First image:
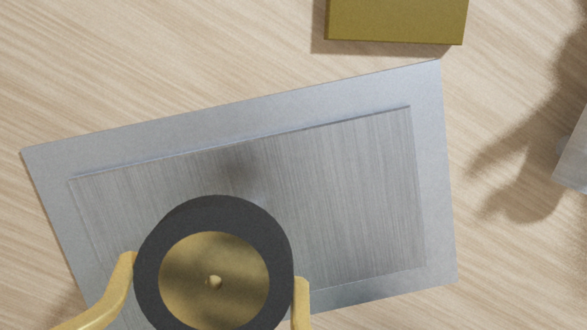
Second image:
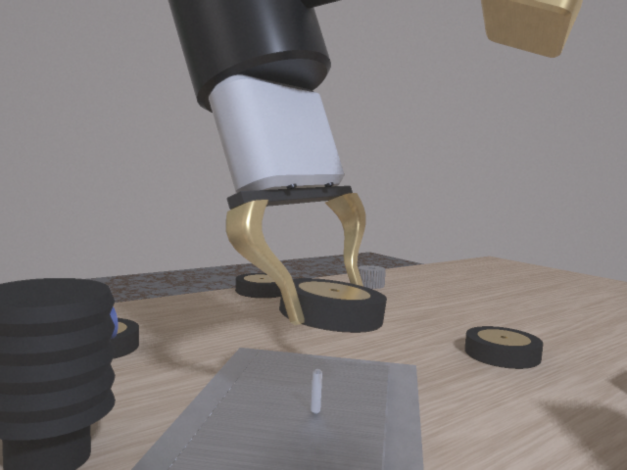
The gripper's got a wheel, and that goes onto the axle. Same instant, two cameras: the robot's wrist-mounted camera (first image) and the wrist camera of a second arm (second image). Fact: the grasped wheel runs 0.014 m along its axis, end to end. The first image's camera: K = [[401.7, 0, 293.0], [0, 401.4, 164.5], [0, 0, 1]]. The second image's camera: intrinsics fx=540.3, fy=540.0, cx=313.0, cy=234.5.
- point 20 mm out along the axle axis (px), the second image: (319, 331)
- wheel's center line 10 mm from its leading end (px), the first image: (215, 277)
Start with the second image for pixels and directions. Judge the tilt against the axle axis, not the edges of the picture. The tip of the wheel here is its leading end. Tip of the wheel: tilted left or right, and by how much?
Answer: Left by 5°
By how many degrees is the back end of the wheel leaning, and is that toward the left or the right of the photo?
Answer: 5°, toward the right.
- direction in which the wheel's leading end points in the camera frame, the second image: [-0.14, 0.98, 0.11]
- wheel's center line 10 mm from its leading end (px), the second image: (333, 297)
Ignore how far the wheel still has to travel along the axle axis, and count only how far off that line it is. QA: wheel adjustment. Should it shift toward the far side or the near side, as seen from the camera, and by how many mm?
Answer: Near side, 9 mm
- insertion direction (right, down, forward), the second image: [-0.05, 0.99, 0.13]
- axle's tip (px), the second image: (317, 369)
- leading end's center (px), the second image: (330, 316)
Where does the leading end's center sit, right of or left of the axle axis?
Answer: right
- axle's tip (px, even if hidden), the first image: (250, 236)
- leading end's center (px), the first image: (220, 263)
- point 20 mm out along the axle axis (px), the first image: (249, 260)
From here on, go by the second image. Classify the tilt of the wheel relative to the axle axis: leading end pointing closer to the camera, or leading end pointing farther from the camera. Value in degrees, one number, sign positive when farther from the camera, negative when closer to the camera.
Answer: -2
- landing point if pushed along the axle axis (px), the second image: (328, 363)
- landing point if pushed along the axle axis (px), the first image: (225, 232)
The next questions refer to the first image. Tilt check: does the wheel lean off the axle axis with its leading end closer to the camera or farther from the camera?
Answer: farther
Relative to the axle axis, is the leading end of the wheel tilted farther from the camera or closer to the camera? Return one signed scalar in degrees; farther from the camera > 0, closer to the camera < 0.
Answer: 4
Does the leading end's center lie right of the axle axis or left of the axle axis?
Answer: left
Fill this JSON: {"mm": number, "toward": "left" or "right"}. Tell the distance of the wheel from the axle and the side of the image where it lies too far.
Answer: {"mm": 11, "toward": "left"}
